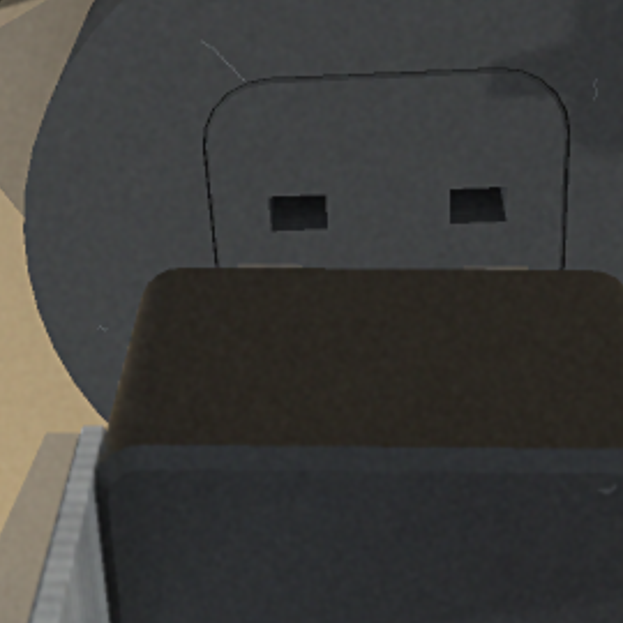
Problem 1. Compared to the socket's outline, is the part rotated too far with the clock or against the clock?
with
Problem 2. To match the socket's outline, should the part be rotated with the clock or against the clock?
against
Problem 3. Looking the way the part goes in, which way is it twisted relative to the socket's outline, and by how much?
Clockwise, 3°
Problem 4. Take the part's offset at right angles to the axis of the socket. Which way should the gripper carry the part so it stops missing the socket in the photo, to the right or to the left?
It should carry it to the right.
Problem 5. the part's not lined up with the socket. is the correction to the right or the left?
to the right
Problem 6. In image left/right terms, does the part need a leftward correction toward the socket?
No
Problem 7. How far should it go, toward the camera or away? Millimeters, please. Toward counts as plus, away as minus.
-9.7 mm
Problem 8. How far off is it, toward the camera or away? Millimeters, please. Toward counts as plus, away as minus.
+9.7 mm
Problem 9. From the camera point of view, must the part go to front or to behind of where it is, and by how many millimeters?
To behind, 9.7 mm
